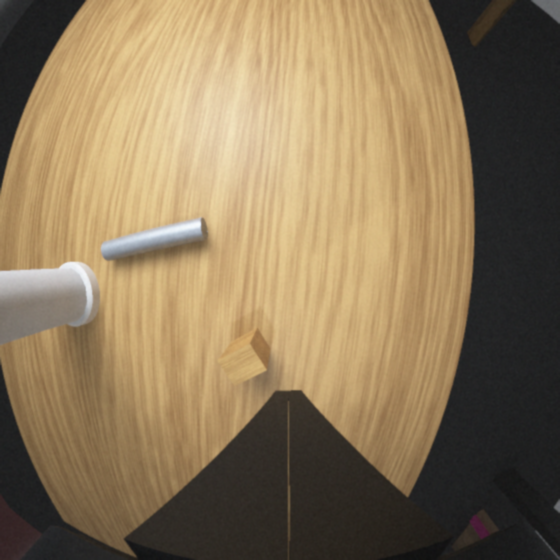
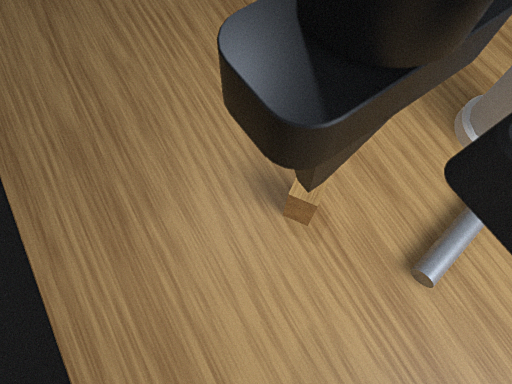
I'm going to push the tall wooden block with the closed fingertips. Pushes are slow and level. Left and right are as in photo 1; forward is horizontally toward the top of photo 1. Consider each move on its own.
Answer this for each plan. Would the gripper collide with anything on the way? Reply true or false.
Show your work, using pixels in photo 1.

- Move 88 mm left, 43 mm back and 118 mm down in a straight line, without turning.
Path of the gripper's tip: (288, 398) to (199, 375)
Height above the table: 172 mm to 54 mm
Nothing is in the way.
Answer: false

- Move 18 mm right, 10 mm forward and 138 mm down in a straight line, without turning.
Path of the gripper's tip: (288, 398) to (305, 321)
Height above the table: 172 mm to 34 mm
Nothing is in the way.
Answer: false

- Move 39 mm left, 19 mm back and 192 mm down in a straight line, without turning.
Path of the gripper's tip: (288, 398) to (255, 335)
Height above the table: 172 mm to -20 mm
After 114 mm, a finger hits the tall wooden block at (257, 355).
Answer: true

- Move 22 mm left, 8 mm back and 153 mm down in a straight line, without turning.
Path of the gripper's tip: (288, 398) to (266, 335)
Height above the table: 172 mm to 19 mm
After 130 mm, a finger hits the tall wooden block at (256, 354).
Answer: true

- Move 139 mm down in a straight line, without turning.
Path of the gripper's tip: (288, 398) to (287, 331)
Height above the table: 172 mm to 33 mm
Nothing is in the way.
Answer: false
